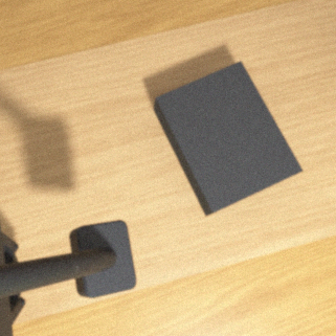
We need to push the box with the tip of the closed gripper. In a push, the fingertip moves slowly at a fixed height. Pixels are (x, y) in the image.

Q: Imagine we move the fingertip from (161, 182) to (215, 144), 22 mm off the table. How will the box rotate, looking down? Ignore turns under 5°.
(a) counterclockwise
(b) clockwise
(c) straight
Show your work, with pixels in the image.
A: In the image, it goes mostly right.
The center of mass is at (223, 138).
The push's line passes through the center of mass.
Pushing right, through the center of mass, slides it with almost no turn.
Answer: c
